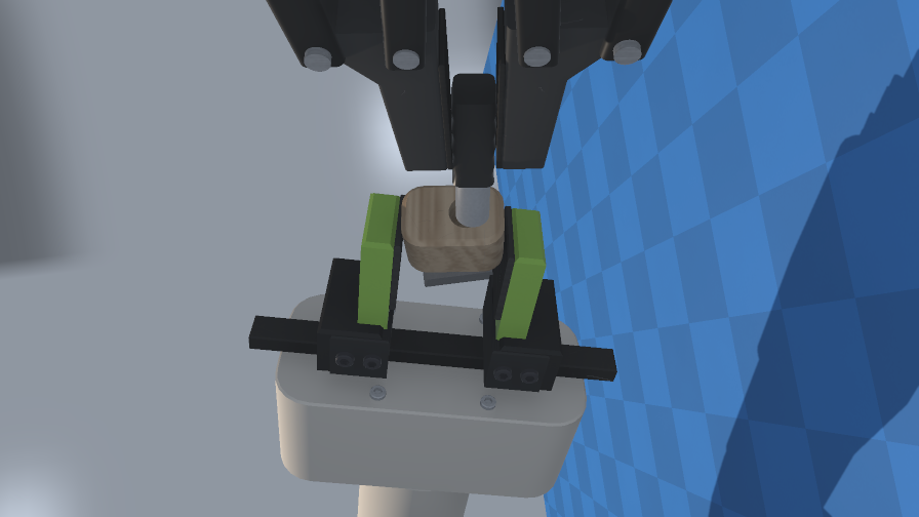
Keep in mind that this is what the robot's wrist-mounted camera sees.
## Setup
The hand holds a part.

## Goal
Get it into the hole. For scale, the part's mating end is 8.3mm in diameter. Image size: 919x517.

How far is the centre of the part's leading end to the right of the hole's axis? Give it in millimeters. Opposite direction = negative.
1.4
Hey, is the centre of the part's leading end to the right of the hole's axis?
Yes
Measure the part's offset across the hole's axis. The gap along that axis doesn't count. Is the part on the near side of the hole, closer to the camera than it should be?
Yes
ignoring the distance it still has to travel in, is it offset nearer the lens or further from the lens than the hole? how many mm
nearer the lens, 6.0 mm
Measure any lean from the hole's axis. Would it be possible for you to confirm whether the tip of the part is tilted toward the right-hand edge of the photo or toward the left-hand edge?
It is tilted toward the left-hand edge.
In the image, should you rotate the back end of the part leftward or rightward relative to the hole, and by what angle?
Leftward, 2°
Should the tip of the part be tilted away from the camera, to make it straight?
Yes
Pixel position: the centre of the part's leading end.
(472, 215)
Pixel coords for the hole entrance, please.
(466, 211)
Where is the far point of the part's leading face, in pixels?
(471, 204)
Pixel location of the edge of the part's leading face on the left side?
(456, 216)
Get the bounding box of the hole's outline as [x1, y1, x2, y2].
[448, 196, 484, 227]
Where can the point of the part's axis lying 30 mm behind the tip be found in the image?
(473, 118)
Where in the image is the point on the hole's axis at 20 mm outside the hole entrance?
(464, 171)
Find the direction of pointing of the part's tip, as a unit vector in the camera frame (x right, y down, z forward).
[0.00, 0.66, 0.75]
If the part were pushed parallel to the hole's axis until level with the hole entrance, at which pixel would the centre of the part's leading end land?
(473, 231)
